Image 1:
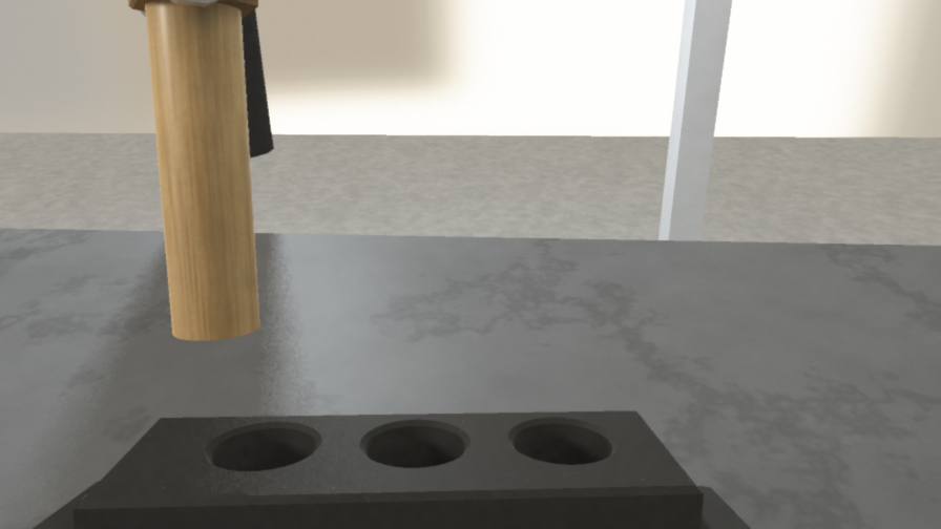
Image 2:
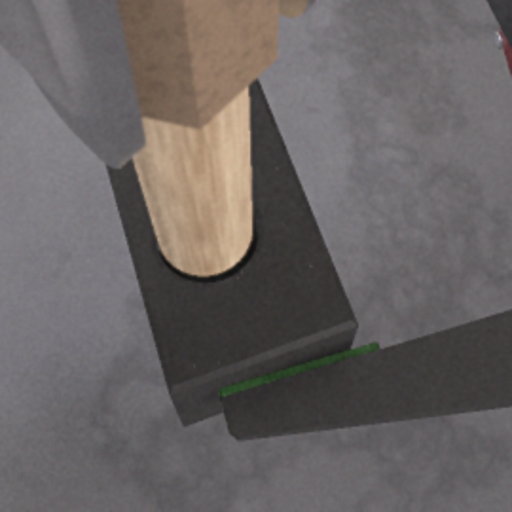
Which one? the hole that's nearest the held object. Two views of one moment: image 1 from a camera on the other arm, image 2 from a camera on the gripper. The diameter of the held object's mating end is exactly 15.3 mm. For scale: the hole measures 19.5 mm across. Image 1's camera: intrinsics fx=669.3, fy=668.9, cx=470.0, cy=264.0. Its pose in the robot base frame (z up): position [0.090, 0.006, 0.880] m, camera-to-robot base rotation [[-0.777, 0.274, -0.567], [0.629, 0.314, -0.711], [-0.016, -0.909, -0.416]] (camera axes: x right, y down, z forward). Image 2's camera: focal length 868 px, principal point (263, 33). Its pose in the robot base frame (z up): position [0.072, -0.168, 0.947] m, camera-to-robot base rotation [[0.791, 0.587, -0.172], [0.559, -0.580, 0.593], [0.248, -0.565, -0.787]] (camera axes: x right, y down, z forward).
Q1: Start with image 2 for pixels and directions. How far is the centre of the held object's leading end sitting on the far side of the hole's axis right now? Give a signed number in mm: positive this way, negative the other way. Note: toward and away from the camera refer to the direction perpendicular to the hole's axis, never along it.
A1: -8
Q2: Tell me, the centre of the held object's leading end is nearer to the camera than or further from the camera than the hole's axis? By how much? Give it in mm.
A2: 8 mm nearer
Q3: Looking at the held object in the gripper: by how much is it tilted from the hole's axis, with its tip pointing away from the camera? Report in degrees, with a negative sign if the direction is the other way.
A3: 1
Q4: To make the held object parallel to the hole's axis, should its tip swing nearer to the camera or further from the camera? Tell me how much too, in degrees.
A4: 1° nearer
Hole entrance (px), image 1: (264, 444)
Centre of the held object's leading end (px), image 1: (217, 329)
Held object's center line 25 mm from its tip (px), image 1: (207, 195)
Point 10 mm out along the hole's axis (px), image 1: (262, 394)
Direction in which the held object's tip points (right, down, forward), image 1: [0.00, 0.98, 0.17]
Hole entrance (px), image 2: (206, 229)
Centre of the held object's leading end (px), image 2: (204, 228)
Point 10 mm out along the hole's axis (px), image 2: (203, 209)
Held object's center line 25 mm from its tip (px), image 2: (194, 164)
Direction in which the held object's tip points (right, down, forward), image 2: [0.00, 0.54, 0.84]
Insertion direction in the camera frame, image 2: [0.00, 0.55, 0.83]
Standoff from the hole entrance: 22 mm
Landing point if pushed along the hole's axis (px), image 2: (211, 273)
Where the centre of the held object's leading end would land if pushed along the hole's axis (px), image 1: (223, 441)
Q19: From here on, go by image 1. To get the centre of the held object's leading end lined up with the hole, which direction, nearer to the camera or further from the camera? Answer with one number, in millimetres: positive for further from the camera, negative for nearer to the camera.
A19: -4
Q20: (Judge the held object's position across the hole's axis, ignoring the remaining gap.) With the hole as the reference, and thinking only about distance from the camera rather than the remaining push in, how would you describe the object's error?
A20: Further from the camera than the target
